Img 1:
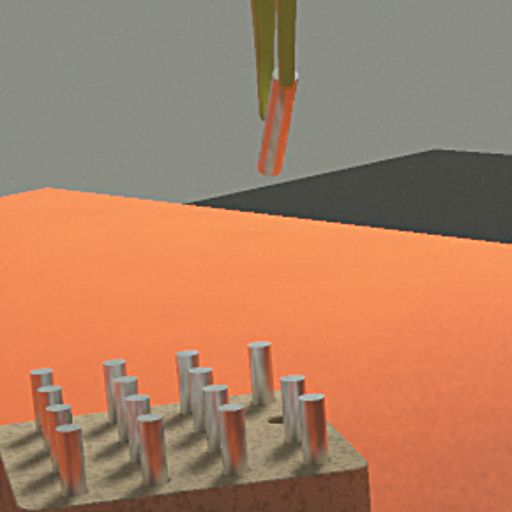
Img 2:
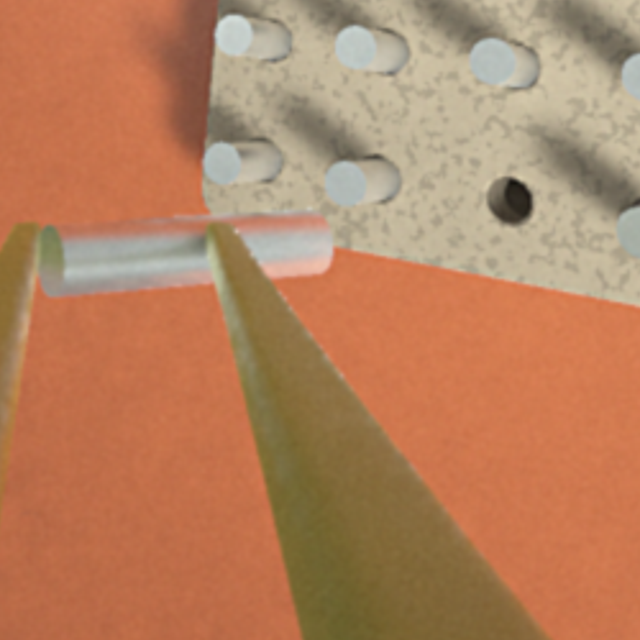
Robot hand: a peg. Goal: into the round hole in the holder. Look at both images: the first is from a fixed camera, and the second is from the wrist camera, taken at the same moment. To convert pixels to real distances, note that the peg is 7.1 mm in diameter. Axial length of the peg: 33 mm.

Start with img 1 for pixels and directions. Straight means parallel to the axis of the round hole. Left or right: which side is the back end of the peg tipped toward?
Right

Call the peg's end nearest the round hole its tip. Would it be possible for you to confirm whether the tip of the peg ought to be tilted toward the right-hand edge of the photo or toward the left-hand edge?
It ought to be tilted toward the right-hand edge.

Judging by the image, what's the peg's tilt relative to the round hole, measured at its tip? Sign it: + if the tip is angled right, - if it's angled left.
-11°

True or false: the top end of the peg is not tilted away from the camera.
True

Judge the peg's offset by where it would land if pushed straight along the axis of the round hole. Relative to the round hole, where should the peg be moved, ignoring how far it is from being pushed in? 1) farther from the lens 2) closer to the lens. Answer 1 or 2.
1

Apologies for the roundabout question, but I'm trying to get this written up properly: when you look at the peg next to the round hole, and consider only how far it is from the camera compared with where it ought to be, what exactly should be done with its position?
Move it farther from the camera

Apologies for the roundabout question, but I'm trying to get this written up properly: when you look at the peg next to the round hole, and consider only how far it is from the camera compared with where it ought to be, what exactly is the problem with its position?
It's too close to the camera

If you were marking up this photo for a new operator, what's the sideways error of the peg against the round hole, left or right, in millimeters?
Right, 3 mm

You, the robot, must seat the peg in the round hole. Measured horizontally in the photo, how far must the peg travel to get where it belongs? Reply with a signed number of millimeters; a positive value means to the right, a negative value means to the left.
-3 mm
